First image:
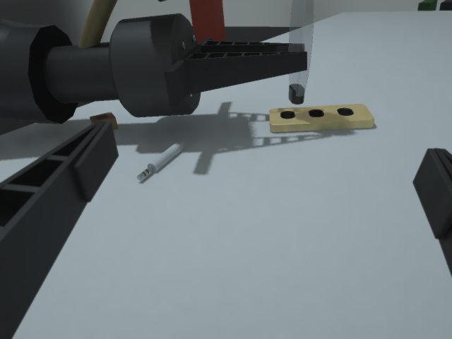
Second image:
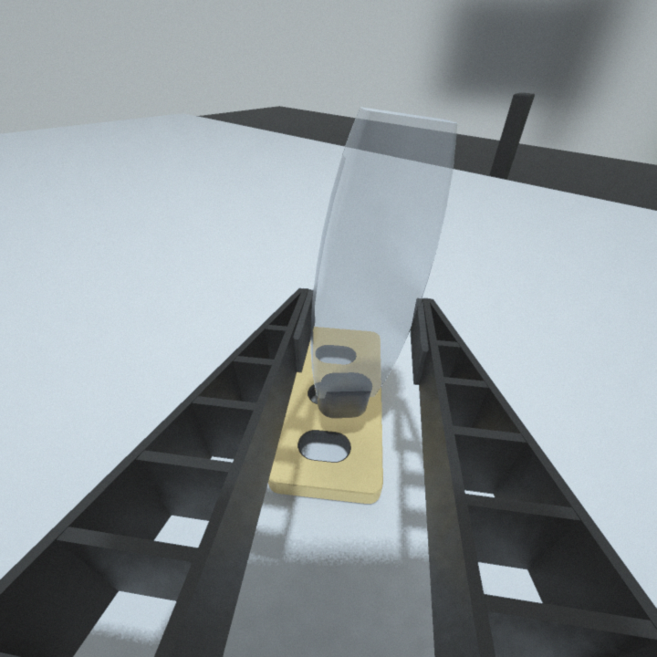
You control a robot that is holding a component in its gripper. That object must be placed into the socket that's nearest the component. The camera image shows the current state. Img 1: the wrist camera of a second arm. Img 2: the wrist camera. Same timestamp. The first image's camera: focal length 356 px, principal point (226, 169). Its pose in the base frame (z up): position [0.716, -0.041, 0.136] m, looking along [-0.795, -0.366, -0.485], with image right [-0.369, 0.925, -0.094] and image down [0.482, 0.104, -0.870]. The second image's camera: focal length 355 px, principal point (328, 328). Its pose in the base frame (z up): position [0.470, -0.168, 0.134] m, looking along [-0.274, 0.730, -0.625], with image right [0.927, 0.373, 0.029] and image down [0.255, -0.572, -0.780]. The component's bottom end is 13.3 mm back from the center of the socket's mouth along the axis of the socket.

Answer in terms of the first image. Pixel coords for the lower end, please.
(295, 100)

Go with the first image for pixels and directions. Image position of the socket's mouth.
(287, 114)

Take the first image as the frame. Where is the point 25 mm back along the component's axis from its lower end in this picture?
(298, 68)

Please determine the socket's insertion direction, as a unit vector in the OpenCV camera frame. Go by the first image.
[0.09, 0.87, 0.48]

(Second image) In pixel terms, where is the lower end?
(341, 406)

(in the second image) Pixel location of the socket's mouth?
(324, 445)

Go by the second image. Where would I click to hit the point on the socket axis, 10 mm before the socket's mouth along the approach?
(325, 427)

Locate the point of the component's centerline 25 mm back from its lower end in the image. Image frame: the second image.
(355, 347)

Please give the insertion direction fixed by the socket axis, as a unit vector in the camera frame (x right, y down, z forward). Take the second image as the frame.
[-0.03, 0.78, 0.63]

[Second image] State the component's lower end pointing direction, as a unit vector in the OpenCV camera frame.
[-0.13, 0.80, 0.58]

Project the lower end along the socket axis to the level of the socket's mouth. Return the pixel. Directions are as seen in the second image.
(339, 431)

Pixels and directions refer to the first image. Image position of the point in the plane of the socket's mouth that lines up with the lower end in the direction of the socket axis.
(295, 116)

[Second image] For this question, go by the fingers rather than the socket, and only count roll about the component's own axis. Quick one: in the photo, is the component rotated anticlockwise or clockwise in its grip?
It's rotated anticlockwise in its grip.

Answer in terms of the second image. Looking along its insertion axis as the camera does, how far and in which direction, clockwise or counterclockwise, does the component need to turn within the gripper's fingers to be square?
It needs to turn 17° clockwise in the fingers.

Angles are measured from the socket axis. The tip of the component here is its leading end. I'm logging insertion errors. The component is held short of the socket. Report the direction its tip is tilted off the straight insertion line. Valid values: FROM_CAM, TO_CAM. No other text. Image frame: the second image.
TO_CAM

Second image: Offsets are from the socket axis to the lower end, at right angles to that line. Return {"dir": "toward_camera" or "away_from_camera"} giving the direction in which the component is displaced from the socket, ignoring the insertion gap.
{"dir": "away_from_camera"}

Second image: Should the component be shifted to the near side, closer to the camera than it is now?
Yes

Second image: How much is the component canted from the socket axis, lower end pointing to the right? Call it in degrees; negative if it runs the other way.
-6

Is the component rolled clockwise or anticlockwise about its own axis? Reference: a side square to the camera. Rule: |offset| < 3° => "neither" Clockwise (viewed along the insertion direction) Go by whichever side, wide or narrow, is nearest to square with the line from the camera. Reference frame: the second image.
anticlockwise

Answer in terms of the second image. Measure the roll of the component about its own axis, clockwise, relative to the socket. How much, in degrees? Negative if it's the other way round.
-15

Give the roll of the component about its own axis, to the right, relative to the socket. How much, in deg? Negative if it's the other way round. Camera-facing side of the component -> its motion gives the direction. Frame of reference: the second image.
15

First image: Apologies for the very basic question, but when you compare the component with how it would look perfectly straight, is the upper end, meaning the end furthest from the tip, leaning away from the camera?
No

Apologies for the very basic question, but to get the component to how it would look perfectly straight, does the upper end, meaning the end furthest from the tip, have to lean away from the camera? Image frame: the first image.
Yes
